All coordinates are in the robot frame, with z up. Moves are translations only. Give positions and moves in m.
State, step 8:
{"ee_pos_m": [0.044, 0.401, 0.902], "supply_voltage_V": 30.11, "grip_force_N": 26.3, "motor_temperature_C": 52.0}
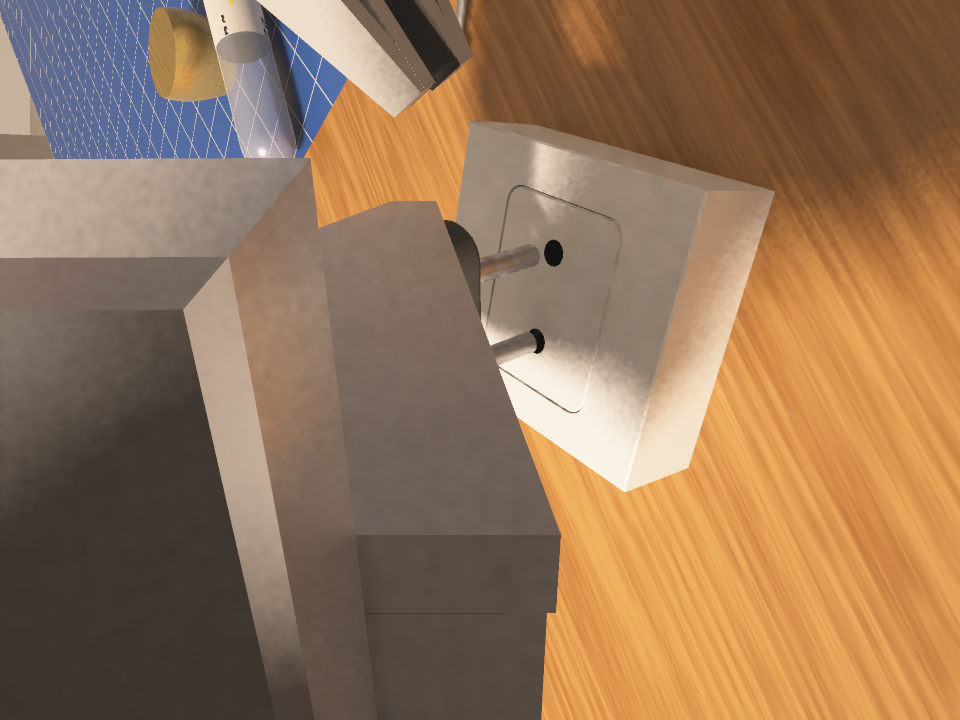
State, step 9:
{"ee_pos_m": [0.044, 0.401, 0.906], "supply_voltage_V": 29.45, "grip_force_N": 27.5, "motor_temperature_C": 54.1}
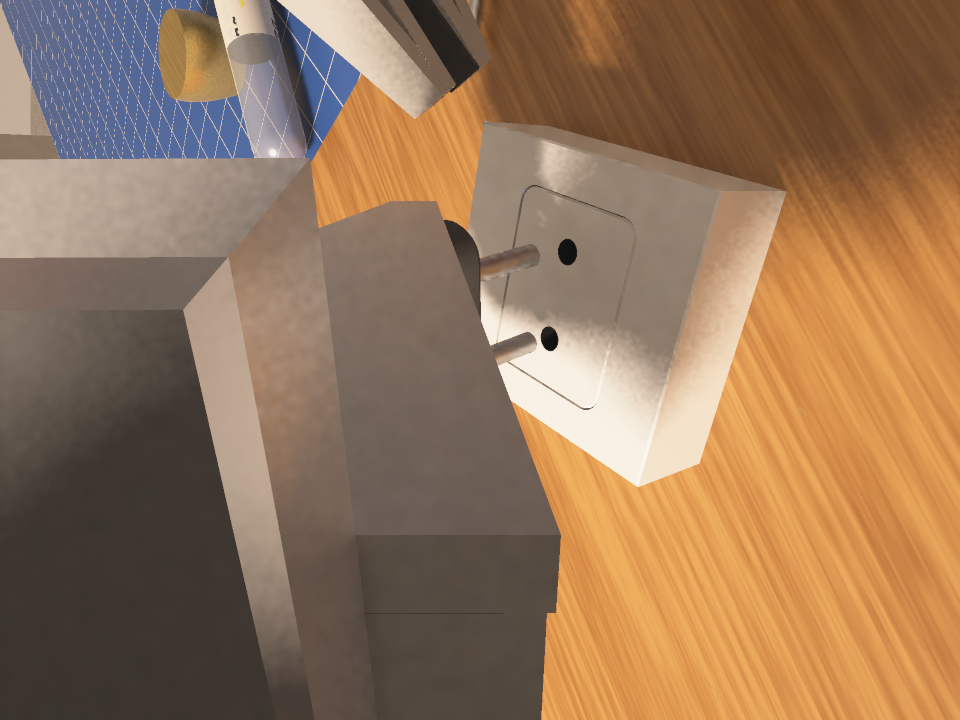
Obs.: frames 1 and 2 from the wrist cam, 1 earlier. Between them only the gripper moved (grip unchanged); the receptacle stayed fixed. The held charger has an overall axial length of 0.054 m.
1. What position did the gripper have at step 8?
[0.044, 0.401, 0.902]
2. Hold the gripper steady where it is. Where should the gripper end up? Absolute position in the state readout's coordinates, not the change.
[0.044, 0.401, 0.906]
